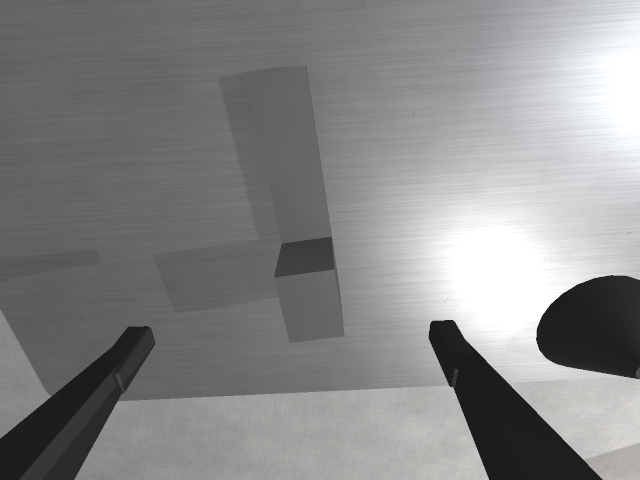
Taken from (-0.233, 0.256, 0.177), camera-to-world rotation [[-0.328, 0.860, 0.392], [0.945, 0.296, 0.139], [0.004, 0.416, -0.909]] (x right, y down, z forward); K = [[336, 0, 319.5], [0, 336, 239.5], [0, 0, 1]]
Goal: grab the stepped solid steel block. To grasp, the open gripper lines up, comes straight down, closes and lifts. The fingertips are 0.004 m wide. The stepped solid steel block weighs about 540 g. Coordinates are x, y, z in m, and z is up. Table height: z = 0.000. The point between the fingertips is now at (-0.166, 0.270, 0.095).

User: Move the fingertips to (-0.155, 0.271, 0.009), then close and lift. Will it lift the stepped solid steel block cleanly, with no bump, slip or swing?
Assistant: Yes
